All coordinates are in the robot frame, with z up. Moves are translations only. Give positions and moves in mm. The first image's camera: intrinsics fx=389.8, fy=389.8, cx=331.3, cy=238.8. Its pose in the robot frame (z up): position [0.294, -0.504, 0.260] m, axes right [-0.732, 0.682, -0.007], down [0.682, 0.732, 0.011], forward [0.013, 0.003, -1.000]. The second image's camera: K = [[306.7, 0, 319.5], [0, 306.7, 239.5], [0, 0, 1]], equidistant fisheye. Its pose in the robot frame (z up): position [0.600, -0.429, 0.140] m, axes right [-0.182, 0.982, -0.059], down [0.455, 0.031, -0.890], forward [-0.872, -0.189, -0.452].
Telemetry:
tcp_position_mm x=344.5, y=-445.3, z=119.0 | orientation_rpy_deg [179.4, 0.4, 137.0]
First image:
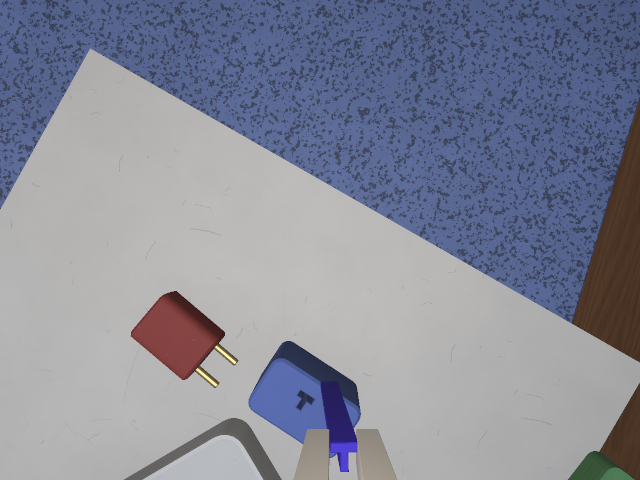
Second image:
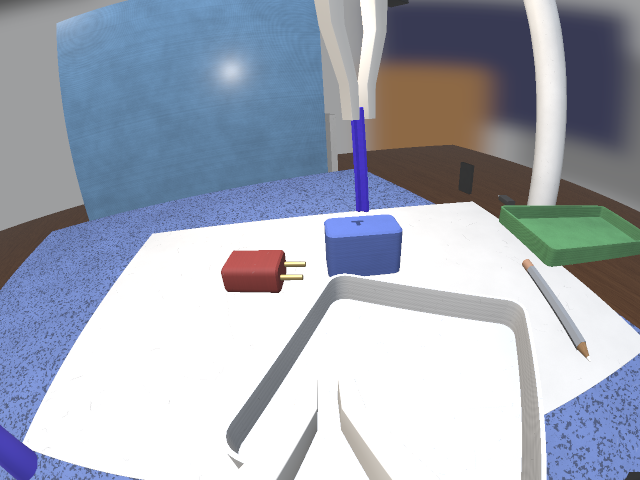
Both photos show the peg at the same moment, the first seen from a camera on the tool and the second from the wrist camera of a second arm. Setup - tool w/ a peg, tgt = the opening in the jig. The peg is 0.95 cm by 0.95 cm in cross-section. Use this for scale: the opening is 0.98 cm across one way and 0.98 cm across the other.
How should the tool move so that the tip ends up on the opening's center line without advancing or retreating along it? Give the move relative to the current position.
x=16.5, y=-4.0, z=0.0

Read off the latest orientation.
[179.4, 0.4, 137.0]
